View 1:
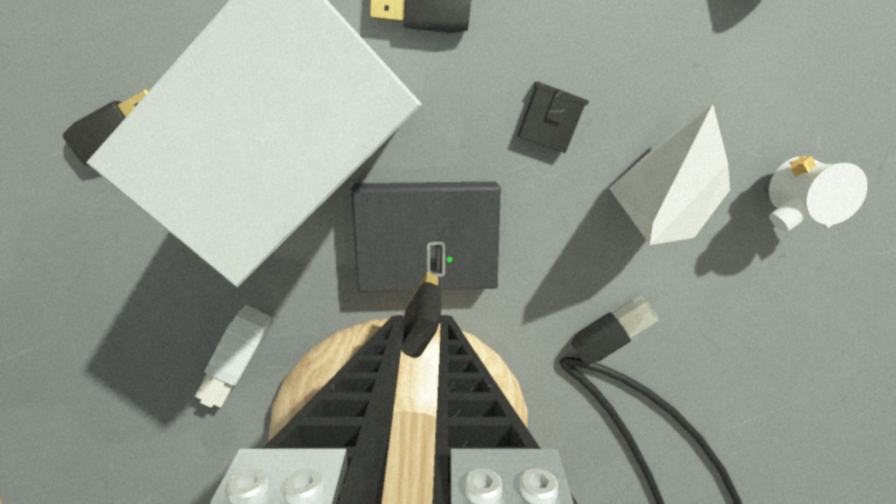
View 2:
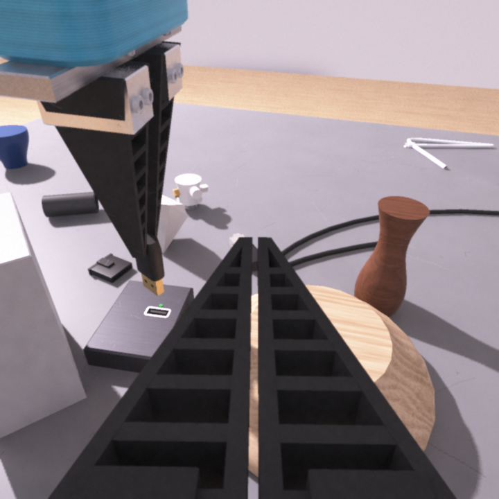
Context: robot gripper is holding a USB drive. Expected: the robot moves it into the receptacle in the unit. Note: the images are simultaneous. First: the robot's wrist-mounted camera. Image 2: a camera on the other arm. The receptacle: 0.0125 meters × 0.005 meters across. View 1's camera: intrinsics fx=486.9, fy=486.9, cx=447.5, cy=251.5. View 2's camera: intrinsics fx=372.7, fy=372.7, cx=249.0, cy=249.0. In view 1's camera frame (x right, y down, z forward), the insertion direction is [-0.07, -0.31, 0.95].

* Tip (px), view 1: (424, 287)
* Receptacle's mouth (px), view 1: (436, 259)
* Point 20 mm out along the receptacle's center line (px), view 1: (439, 277)
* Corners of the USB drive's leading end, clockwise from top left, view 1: (427, 271), (438, 277), (422, 303), (411, 297)
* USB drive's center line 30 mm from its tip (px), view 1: (420, 329)
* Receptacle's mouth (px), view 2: (157, 312)
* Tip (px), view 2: (153, 288)
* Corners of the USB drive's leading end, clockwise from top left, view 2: (143, 285), (149, 281), (164, 292), (157, 296)
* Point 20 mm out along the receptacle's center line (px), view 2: (153, 286)
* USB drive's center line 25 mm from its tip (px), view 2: (148, 253)
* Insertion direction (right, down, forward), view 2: [-0.02, 0.82, 0.57]
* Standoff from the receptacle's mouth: 22.9 mm
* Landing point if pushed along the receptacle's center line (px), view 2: (158, 319)
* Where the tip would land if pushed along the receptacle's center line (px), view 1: (423, 266)
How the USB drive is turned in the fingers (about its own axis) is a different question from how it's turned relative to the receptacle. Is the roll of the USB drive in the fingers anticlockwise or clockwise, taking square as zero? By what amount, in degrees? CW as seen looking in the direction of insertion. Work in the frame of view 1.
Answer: Clockwise, 29.9°
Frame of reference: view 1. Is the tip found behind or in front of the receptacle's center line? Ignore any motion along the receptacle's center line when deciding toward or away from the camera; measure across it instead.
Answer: Behind
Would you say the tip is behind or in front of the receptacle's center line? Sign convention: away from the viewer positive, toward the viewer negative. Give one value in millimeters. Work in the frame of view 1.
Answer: 2.2
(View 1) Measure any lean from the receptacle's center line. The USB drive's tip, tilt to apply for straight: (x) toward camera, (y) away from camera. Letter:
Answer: y
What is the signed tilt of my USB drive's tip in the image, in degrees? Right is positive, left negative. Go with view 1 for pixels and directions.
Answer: 4.4°
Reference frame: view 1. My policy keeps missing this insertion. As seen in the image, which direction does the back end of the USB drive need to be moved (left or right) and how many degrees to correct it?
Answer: Right, 4.4 degrees
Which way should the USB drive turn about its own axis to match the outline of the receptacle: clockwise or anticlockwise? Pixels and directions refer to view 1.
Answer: Anticlockwise
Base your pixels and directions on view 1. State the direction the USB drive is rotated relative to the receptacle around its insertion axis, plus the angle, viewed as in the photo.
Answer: clockwise, 29.9°
